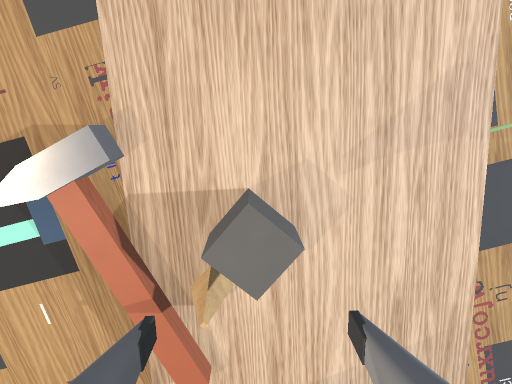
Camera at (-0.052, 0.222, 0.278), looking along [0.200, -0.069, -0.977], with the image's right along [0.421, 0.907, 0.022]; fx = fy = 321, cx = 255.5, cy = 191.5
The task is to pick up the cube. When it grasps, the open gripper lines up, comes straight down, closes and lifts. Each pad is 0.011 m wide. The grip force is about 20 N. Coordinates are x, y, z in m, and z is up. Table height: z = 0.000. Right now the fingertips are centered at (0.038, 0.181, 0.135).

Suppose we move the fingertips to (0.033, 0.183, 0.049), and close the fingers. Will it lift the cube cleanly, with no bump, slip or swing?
Yes.

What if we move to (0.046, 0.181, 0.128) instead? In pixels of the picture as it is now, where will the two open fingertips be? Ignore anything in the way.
(167, 331) and (349, 326)

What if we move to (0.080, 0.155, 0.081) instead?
(173, 343) and (311, 339)
